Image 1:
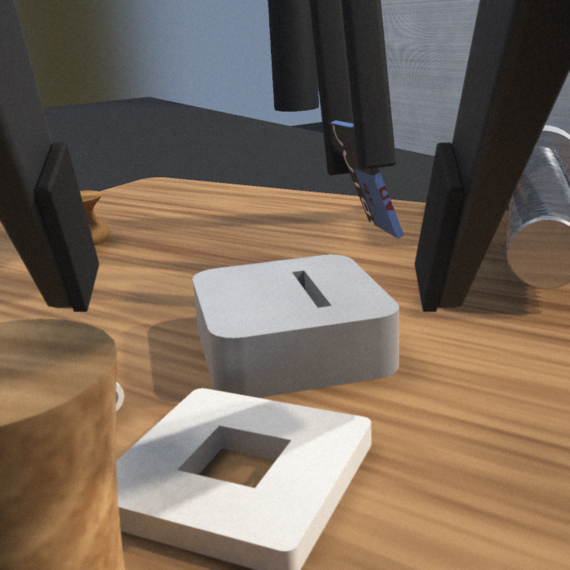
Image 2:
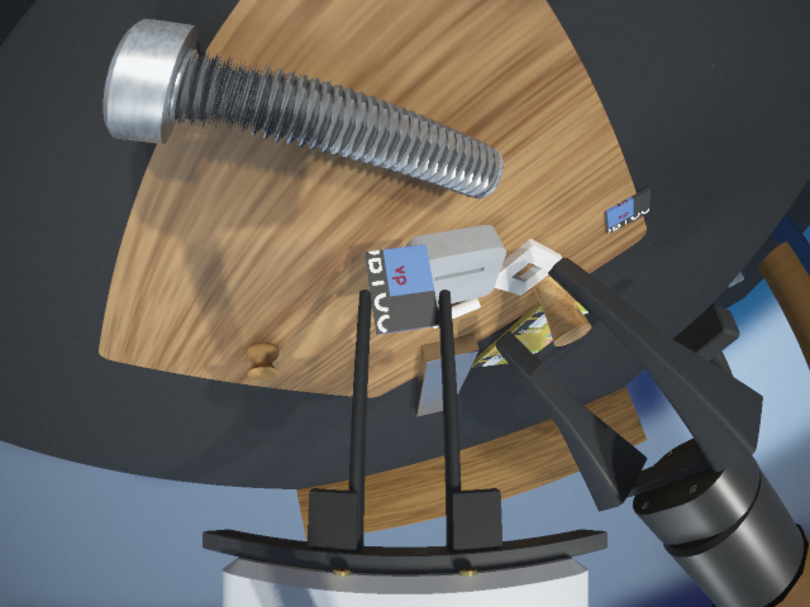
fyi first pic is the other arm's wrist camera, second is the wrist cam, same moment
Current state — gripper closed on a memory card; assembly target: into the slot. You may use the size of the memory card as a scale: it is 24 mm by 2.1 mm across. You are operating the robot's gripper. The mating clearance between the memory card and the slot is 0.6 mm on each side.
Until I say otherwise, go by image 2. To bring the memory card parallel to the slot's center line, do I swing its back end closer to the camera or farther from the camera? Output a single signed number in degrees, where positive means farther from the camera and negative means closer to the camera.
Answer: -18
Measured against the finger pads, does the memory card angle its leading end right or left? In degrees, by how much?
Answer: 9° left
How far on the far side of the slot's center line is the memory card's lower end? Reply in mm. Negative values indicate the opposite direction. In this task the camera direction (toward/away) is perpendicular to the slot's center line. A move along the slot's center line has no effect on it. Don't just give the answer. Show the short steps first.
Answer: Image 2: leading end at (395, 248), slot at (459, 274)
Image 1: leading end at (385, 228), slot at (310, 287)
Let g be the gap along the axis, d the offset away from image 2's camera, and s the offset to the right in image 2
s ≈ -22.1 mm
In image 2 it looks -18.4 mm out along the axis: 0.85 g + 0.53 d + 0.04 s = -18.4
In image 1 it looks 22.2 mm across the axis (right is positive): -0.88 d + 0.48 s = 22.2
Solving: g = 2.6 mm, d = -37.3 mm
Answer: -37.3
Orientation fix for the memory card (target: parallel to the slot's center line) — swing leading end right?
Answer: no
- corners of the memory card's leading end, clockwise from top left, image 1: (369, 222), (375, 219), (404, 235), (397, 239)
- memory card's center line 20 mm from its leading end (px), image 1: (360, 164)
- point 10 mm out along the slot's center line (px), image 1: (308, 247)
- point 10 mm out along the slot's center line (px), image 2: (466, 291)
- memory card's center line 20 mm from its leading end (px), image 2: (403, 298)
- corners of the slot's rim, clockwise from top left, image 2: (434, 277), (484, 267), (483, 271), (434, 281)
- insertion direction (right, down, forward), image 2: [-0.24, -0.83, 0.50]
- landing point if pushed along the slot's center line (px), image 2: (393, 243)
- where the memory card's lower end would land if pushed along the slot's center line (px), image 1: (385, 237)
